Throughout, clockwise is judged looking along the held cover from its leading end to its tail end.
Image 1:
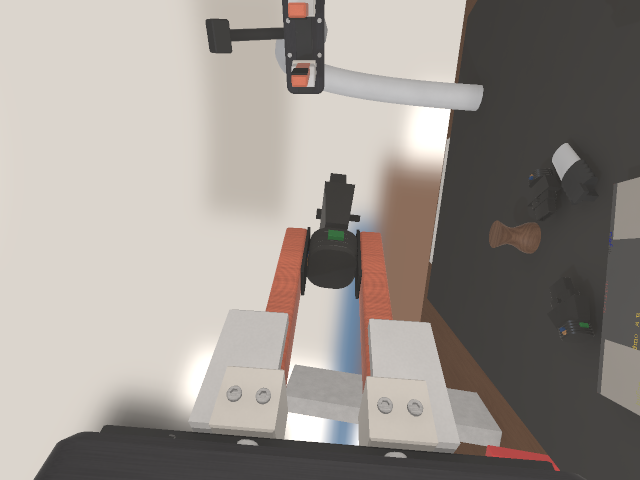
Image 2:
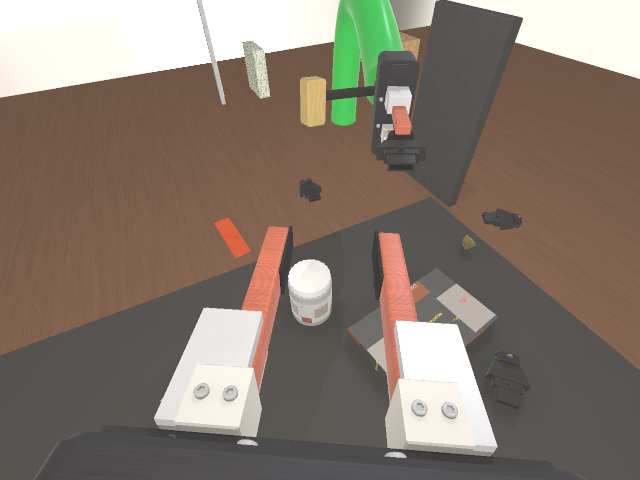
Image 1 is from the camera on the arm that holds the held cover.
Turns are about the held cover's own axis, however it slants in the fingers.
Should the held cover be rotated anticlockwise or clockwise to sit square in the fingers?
Clockwise
